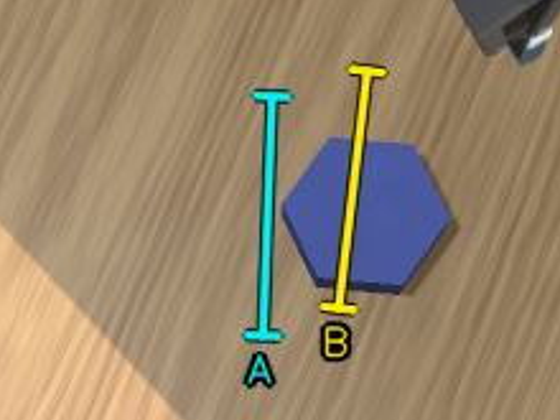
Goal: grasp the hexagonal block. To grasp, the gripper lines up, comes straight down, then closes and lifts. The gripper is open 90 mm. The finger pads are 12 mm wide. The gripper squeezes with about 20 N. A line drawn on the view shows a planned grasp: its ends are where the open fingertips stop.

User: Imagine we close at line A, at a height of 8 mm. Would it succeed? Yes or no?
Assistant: No
